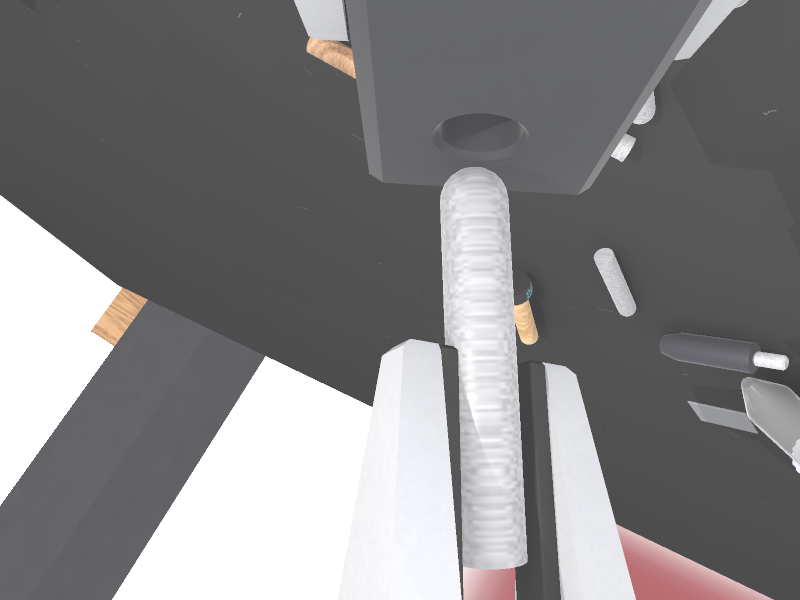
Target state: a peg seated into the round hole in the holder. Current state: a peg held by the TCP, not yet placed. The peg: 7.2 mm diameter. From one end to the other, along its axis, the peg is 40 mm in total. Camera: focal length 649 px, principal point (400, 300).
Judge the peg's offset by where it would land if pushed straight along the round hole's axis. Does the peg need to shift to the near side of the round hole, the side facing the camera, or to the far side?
near
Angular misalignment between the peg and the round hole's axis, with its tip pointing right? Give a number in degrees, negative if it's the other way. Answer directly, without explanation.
-5
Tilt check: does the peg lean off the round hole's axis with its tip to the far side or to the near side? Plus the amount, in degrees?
5° to the near side
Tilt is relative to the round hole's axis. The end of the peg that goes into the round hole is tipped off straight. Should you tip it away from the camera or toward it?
away
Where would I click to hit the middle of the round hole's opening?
(480, 138)
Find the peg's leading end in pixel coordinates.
(472, 169)
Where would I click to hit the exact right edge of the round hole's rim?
(521, 139)
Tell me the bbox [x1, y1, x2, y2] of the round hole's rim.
[439, 117, 522, 157]
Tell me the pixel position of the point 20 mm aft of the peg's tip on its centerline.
(480, 356)
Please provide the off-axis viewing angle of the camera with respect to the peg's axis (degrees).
70
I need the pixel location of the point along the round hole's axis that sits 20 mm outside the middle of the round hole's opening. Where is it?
(470, 329)
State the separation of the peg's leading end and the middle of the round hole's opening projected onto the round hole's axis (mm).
1.8
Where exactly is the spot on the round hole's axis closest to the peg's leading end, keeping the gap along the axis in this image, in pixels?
(479, 154)
